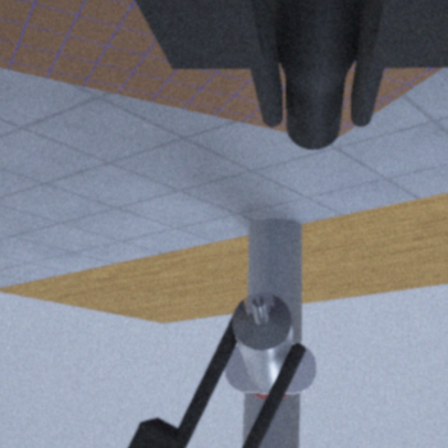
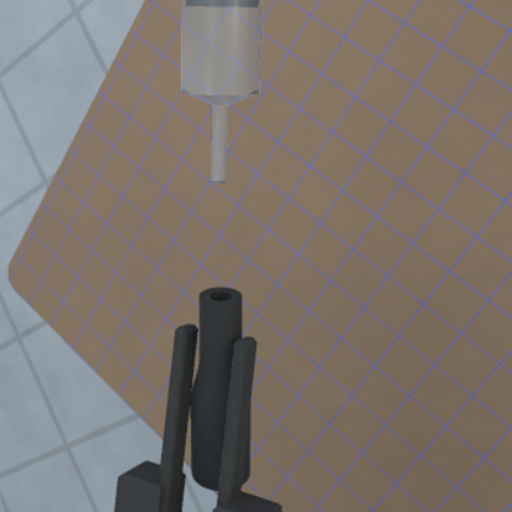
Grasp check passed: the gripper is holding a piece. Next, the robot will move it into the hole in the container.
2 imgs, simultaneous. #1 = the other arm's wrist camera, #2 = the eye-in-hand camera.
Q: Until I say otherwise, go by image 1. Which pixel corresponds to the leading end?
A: x=258, y=301
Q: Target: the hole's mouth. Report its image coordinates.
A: x=313, y=126
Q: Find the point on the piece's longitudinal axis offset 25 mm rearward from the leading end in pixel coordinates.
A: x=262, y=324
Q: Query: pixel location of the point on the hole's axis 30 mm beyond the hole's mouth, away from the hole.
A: x=310, y=187
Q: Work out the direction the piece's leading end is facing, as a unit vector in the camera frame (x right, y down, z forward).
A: [-0.02, -0.29, -0.96]
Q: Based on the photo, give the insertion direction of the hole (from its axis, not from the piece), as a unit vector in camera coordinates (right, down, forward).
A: [-0.01, -0.34, -0.94]
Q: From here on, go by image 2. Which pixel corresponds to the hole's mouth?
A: x=220, y=296
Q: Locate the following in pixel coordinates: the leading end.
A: x=218, y=182
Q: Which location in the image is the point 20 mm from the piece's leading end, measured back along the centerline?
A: x=220, y=95
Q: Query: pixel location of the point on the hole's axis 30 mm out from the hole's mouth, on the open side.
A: x=220, y=195
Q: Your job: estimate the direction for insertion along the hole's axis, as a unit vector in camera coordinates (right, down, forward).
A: [0.01, 0.97, 0.24]
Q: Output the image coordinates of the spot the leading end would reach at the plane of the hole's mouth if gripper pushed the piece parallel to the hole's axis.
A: x=218, y=350
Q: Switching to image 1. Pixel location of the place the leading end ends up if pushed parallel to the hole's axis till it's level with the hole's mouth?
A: x=249, y=237
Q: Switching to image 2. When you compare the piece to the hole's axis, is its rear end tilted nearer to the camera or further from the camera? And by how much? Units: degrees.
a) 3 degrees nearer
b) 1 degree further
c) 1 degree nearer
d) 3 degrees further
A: d
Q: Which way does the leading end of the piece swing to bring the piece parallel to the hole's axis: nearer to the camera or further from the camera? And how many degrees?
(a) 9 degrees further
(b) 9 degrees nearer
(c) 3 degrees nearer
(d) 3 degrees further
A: d
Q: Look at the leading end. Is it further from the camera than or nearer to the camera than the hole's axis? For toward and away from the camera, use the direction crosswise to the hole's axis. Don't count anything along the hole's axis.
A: nearer
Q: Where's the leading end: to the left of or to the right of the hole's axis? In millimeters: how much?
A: 0.5 mm left
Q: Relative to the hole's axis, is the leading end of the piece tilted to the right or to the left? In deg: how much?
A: 1 degree left
